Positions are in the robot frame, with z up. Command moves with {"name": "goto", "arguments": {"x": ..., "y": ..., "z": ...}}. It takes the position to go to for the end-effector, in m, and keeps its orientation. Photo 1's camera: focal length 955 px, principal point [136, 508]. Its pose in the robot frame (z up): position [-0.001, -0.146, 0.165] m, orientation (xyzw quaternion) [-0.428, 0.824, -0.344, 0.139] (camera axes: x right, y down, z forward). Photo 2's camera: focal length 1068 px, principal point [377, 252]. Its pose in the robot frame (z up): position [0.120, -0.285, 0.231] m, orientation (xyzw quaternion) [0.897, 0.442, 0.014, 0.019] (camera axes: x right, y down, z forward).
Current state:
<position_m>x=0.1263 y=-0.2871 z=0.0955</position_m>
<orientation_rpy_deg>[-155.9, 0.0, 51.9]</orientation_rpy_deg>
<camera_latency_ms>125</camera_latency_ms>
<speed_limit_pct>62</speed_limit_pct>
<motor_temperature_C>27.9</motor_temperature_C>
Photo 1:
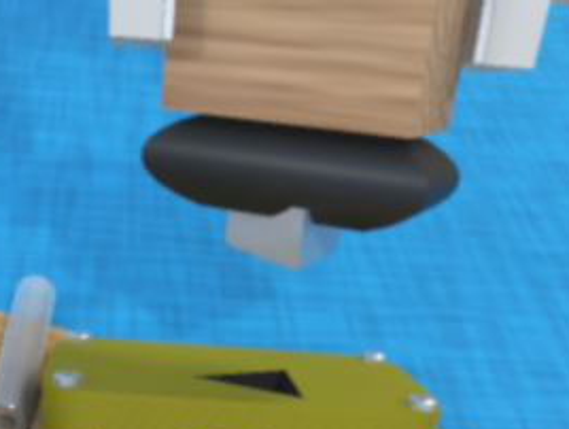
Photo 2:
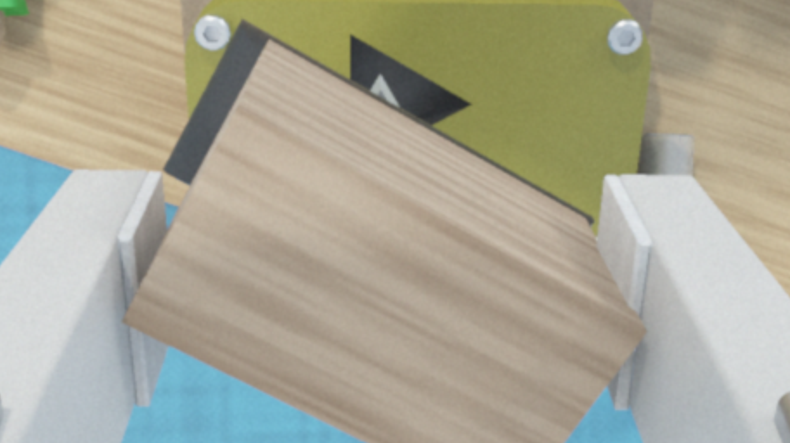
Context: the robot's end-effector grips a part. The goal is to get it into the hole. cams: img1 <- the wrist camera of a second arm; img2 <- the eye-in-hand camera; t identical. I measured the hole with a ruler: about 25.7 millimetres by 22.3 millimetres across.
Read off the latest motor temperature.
27.9 C
